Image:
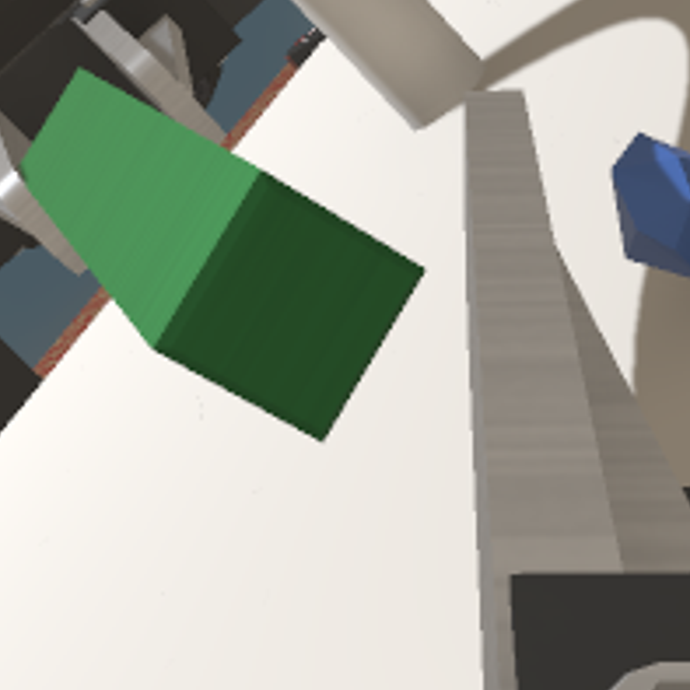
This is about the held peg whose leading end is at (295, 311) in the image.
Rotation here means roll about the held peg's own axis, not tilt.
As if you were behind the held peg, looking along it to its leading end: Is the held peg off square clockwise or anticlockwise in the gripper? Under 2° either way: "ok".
Clockwise

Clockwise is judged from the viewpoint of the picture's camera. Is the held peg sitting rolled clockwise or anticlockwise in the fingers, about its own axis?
Anticlockwise
